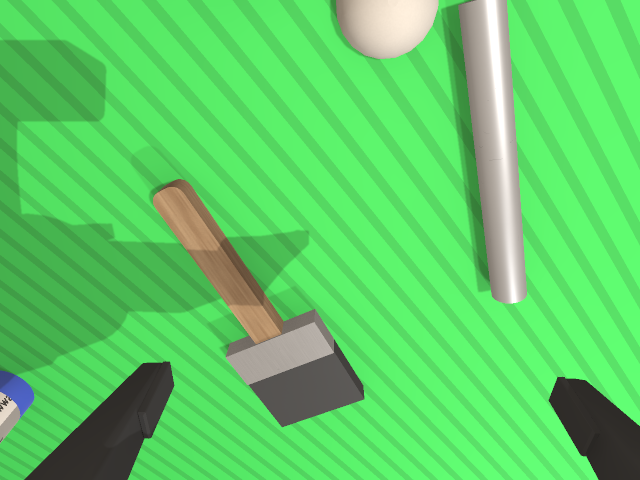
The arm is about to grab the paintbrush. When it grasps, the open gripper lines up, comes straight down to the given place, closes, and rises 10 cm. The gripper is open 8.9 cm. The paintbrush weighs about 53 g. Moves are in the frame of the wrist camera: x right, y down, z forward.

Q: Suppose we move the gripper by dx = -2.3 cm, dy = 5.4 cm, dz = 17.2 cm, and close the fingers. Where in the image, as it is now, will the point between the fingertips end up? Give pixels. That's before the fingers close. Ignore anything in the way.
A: (298, 373)

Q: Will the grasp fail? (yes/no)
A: no
